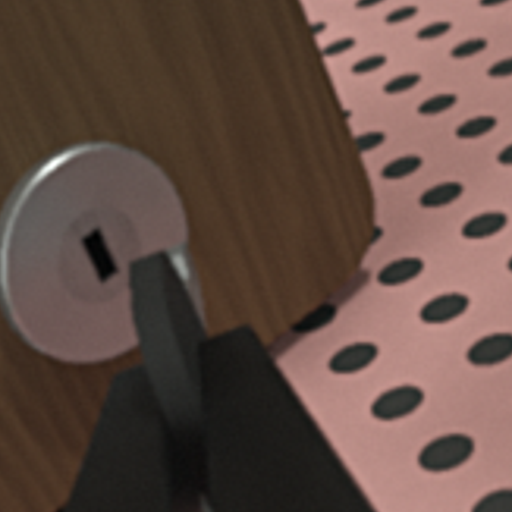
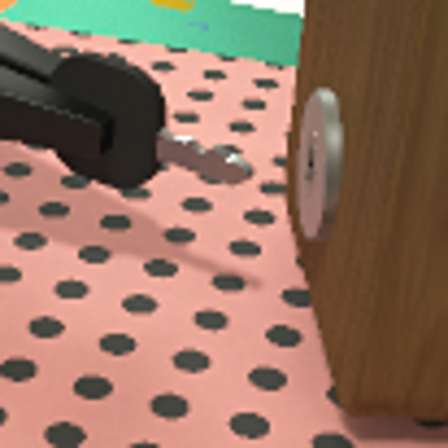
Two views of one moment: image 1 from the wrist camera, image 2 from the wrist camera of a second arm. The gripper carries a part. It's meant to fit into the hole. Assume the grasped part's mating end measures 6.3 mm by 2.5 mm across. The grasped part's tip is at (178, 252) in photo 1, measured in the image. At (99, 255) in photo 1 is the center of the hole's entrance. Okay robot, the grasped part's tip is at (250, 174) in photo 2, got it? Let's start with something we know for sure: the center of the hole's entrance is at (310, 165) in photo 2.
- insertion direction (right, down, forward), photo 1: [-0.45, -0.16, 0.88]
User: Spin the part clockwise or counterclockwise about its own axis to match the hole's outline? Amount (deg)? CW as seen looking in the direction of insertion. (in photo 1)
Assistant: 0.0°
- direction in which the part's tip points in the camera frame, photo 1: [0.09, -0.41, 0.91]
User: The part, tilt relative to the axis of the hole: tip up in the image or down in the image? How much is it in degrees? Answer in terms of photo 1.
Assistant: up, 23.0°
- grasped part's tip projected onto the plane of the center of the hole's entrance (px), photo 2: (314, 175)
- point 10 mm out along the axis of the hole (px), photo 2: (257, 164)
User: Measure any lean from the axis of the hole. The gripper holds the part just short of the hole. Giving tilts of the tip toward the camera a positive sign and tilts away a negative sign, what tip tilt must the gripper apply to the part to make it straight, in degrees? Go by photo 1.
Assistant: +26.3°
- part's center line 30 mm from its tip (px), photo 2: (115, 125)
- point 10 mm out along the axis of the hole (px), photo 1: (144, 269)
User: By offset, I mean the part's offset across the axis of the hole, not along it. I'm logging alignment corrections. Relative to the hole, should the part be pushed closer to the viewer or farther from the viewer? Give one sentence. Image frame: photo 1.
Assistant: It should be pushed closer to the viewer.
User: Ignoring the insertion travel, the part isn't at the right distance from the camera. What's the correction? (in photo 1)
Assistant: Bring it closer to the camera.
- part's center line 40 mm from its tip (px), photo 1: (197, 421)
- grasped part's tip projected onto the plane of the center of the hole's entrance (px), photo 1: (124, 236)
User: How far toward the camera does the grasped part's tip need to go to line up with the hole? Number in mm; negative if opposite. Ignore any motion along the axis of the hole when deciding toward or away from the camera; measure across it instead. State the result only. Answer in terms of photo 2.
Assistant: -4
